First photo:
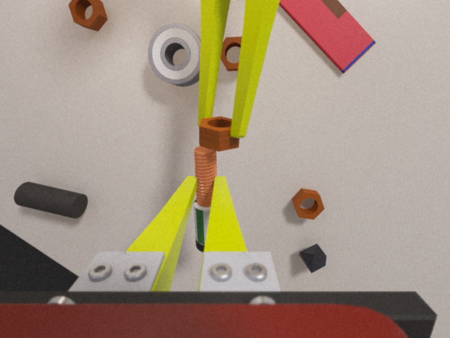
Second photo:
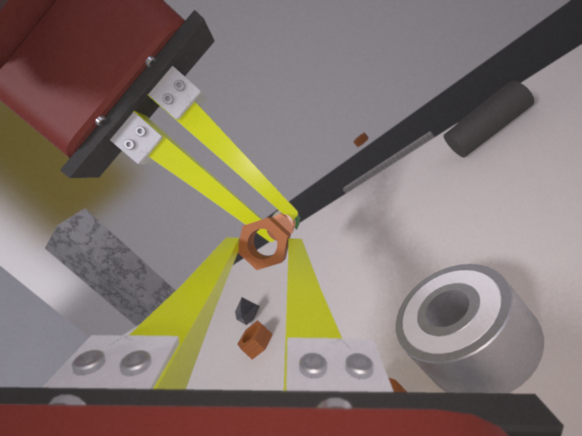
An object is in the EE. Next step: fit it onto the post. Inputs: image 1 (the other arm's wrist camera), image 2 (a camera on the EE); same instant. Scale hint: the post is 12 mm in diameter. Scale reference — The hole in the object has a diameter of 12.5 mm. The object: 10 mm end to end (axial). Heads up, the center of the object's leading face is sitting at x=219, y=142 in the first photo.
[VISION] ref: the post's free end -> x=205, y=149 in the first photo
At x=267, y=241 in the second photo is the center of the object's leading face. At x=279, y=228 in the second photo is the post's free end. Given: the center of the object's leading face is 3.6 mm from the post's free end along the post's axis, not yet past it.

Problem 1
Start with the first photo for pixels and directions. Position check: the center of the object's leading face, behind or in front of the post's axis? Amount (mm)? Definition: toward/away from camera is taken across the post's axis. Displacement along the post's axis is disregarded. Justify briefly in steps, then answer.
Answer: Leading end at x=219, y=142, post at x=205, y=149
Gap along the axis ≈ 3.6 mm
Pushed straight on, it lands at x=219, y=149
Its miss has a component of 0.4 px toward the viewer
Scale that way ≈ 0.68 px/mm
Offset = 0.4 / 0.68 = 0.6 mm
Answer: 0.6 mm in front

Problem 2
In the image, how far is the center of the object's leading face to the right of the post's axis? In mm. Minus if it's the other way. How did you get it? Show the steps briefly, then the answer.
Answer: Leading end at x=219, y=142, post at x=205, y=149
Gap along the axis ≈ 3.6 mm
Pushed straight on, it lands at x=219, y=149
Its miss has a component of 14.3 px to the right
Scale that way ≈ 1.96 px/mm
Offset = 14.3 / 1.96 = 7.3 mm
Answer: 7.3

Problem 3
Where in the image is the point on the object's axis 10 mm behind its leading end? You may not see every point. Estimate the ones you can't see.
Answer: x=220, y=123

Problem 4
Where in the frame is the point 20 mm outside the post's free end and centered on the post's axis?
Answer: x=203, y=109

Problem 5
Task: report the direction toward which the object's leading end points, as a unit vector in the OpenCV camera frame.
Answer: [-0.05, 0.88, 0.47]

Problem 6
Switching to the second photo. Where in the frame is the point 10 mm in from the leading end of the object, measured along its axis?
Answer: x=262, y=244

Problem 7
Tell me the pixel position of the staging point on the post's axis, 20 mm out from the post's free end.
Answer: x=275, y=233

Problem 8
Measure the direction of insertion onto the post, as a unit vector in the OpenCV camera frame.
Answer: [0.05, -0.04, 1.00]

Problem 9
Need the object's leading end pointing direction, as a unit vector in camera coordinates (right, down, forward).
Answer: [0.14, -0.02, 0.99]

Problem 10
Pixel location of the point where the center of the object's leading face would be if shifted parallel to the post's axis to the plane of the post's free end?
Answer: x=268, y=240
